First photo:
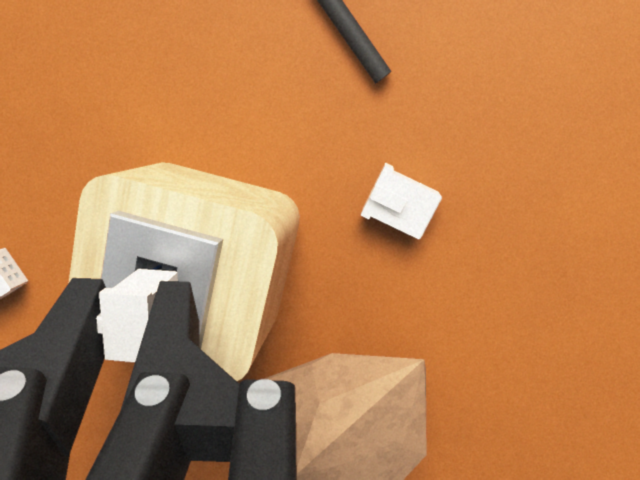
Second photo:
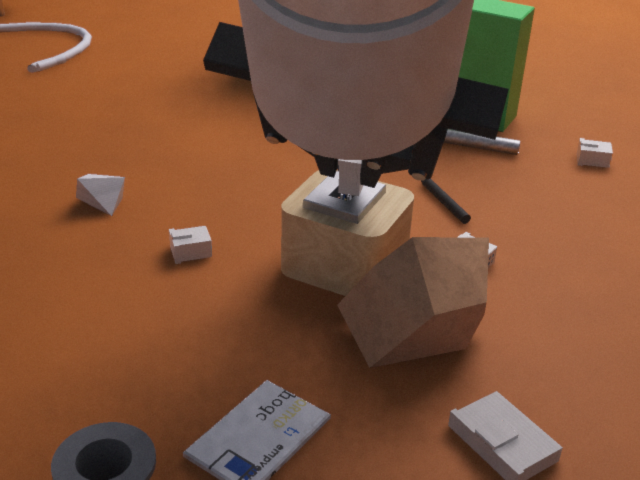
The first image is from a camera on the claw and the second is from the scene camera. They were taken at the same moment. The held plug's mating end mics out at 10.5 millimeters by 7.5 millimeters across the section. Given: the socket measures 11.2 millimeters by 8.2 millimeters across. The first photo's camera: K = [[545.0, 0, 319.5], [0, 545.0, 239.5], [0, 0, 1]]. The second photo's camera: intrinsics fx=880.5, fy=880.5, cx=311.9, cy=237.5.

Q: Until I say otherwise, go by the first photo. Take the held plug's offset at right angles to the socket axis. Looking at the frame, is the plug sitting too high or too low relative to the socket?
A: Too low
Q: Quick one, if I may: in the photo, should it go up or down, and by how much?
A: Up, 0.6 mm
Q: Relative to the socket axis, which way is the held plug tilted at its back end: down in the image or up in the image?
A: Down
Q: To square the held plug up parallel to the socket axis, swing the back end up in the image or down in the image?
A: Up
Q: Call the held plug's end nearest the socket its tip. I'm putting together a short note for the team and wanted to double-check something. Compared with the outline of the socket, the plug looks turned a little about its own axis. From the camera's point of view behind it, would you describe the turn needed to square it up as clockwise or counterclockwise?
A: Clockwise
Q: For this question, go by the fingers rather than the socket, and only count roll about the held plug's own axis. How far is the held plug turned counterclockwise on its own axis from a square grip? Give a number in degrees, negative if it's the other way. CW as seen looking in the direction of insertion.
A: -0.1
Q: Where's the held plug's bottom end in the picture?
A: (159, 296)
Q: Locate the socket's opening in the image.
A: (152, 288)
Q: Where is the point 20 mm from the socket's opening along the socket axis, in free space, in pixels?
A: (99, 327)
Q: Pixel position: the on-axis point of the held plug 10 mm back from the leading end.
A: (136, 318)
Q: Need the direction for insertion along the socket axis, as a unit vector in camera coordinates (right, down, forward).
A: [0.12, -0.22, 0.97]
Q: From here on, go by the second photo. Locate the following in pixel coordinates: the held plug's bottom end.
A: (352, 187)
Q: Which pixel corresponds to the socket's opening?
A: (345, 191)
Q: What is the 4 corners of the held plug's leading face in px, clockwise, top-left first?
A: (345, 178), (365, 181), (358, 197), (338, 193)
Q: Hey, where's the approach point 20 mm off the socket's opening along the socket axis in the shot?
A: (348, 141)
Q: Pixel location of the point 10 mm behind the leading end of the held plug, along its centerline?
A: (353, 163)
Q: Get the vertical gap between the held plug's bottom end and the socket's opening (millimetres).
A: 2.5 mm
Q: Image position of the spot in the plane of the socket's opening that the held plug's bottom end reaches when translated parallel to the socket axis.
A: (351, 193)
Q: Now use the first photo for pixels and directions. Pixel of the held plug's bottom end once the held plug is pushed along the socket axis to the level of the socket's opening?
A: (165, 292)
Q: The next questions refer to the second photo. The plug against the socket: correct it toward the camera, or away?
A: away
